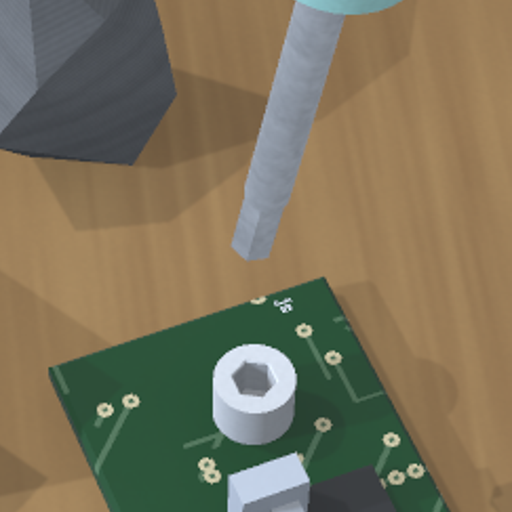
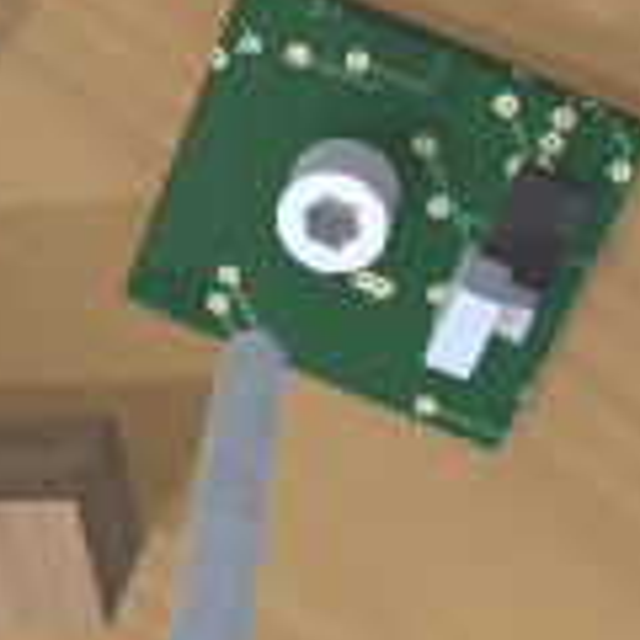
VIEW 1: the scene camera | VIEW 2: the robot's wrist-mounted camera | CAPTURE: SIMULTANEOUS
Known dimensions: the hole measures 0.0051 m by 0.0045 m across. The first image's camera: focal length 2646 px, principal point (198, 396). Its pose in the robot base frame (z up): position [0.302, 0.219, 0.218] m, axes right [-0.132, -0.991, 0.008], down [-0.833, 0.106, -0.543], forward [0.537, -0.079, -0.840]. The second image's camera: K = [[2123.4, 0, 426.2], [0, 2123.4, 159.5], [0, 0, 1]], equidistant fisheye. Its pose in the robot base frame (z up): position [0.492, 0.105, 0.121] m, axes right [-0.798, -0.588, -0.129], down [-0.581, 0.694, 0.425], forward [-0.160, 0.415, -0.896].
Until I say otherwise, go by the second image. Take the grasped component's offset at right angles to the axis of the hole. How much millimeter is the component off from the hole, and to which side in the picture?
2.2 mm to the left
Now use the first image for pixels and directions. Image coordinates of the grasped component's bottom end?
(252, 244)
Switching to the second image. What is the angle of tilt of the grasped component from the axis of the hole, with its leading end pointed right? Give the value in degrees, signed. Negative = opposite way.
-6
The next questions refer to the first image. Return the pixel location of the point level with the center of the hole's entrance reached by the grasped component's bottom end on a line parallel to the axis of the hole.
(246, 364)
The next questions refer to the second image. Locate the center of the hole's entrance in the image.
(332, 223)
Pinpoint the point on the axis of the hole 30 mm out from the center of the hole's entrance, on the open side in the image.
(262, 409)
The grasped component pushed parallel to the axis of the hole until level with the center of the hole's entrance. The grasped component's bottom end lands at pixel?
(308, 214)
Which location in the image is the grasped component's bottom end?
(252, 353)
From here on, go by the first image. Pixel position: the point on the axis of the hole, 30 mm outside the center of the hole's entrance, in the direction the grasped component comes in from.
(262, 223)
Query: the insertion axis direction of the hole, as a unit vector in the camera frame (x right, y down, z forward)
[-0.01, 0.54, 0.84]
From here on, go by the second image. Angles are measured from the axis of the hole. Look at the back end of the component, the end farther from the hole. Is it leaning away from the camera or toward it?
Toward it
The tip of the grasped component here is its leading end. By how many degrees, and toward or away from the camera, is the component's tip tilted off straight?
6 degrees, away from the camera.
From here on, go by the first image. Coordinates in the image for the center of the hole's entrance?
(254, 378)
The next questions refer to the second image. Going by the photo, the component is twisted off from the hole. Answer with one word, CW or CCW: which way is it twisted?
CCW
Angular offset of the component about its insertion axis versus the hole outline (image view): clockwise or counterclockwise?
counterclockwise
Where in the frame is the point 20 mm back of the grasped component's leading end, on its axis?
(231, 490)
